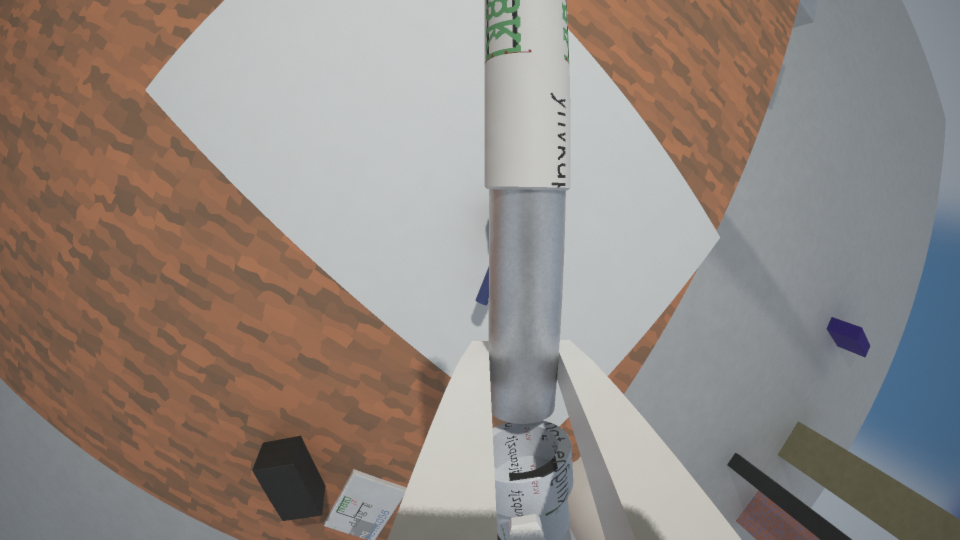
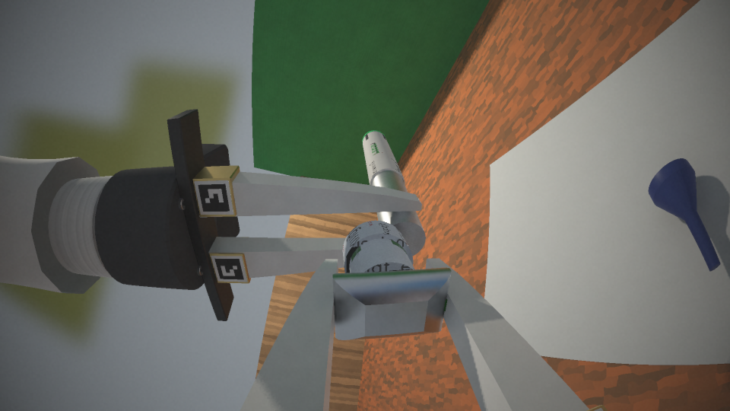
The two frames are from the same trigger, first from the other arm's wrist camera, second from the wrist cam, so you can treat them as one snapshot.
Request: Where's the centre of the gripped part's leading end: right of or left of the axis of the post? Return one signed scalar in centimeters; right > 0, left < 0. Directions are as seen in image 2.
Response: -1.26
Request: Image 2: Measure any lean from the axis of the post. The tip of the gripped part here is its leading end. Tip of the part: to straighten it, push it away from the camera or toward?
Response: Toward
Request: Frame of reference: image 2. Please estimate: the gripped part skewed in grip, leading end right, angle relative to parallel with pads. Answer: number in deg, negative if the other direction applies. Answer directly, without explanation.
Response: -4
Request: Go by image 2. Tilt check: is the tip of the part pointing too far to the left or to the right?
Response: left
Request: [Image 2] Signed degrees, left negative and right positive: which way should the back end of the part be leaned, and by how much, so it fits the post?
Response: -5°
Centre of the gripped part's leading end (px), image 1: (520, 447)
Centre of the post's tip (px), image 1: (521, 405)
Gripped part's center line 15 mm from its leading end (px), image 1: (527, 487)
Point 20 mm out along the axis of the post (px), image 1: (518, 462)
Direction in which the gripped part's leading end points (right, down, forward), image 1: [-0.17, -0.95, -0.25]
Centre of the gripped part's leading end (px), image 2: (374, 249)
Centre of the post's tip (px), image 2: (404, 240)
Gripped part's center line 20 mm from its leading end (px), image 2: (382, 275)
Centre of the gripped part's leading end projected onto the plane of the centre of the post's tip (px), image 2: (373, 242)
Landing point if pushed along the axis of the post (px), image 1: (521, 432)
